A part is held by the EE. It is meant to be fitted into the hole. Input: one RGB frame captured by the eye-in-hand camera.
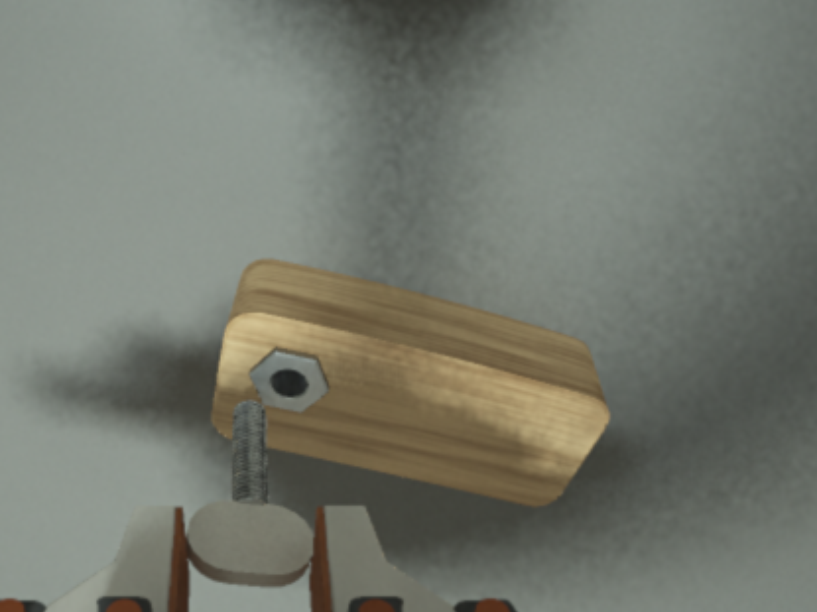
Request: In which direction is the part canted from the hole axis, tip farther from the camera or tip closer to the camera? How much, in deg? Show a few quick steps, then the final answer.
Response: If it were straight, the part would be seen about 43° from end-on
It's seen about 42° from end-on
Its tail end leans 43 - 42 = 1° closer to the camera, so its tip points farther from the camera
So: Farther, 1°
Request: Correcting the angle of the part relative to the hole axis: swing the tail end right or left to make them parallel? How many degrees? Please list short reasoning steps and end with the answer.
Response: Tip at [249, 412]
30 mm back along its center line: [249, 544]
If it were straight, that would be at [222, 544]
The difference has a component of 26.6 px right
At about 6.62 px/mm, that's 26.6 / 6.62 = 4.0 mm
Its tail end leans asin(4.0 / 30) = 8° that way, so its tip points left
So: Left, 8°
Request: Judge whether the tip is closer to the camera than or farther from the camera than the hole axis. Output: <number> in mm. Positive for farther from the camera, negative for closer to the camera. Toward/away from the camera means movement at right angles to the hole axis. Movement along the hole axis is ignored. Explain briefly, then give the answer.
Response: Tip at [249, 412], hole at [288, 384]
Gap along the axis ≈ 4.4 mm
Pushed straight in, it lands at [252, 396]
Its miss has a component of 18.1 px farther from the camera
Scale that way ≈ 4.2 px/mm
Offset = 18.1 / 4.2 = 4.3 mm
So: +4.3
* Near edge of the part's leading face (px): [251, 399]
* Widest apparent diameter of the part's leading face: 32 px
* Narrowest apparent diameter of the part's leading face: 24 px
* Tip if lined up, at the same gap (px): [286, 400]
